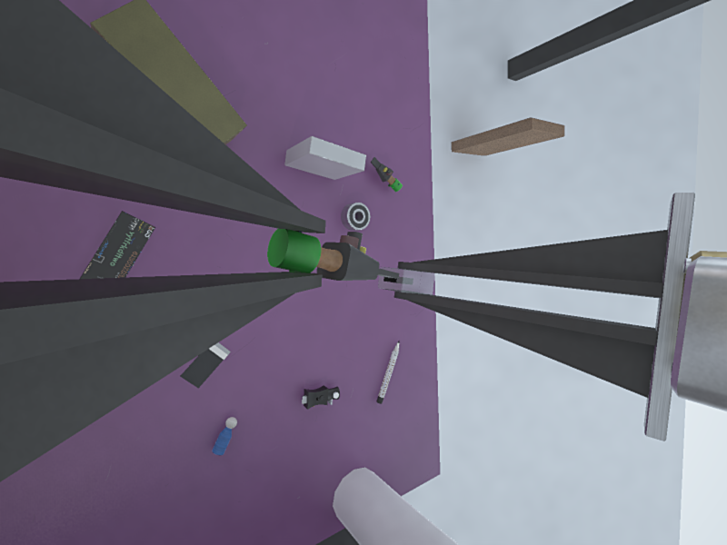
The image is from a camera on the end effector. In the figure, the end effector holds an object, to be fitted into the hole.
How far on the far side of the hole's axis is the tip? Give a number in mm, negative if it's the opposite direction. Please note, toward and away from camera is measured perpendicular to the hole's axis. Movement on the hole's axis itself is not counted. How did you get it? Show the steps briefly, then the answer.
Tip at (391, 275), hole at (390, 279)
Gap along the axis ≈ 28.5 mm
Pushed straight in, it lands at (436, 280)
Its miss has a component of 45.7 px to the near side
Scale that way ≈ 1.49 px/mm
Offset = 45.7 / 1.49 = 30.7 mm
Answer: -30.7

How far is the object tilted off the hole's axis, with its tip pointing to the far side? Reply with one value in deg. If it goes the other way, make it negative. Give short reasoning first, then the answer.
If it were straight, the object would be seen about 47° from end-on
It's seen about 45° from end-on
Its rear end leans 47 - 45 = 2° to the near side, so its tip points to the far side
Answer: 2
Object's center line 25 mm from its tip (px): (344, 263)
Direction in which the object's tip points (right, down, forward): [0.73, 0.18, 0.66]
